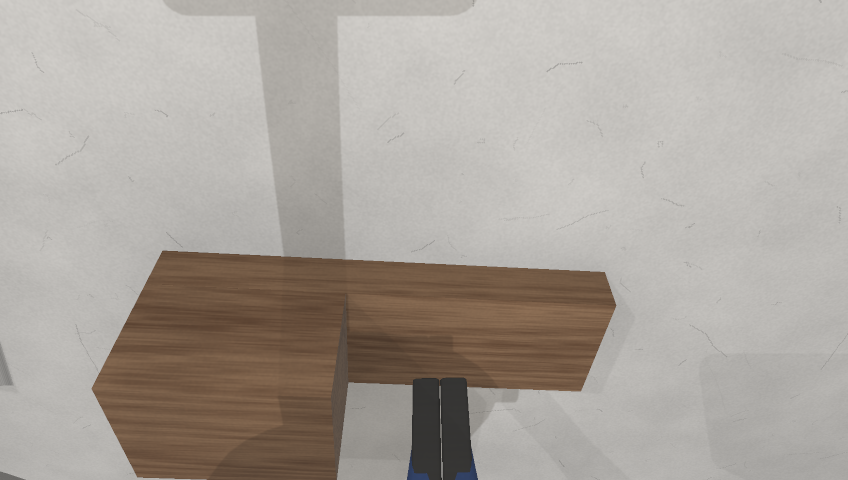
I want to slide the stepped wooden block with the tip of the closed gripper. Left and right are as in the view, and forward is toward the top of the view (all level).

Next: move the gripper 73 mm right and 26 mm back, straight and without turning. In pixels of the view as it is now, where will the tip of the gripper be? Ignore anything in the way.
[708, 445]

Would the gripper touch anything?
No
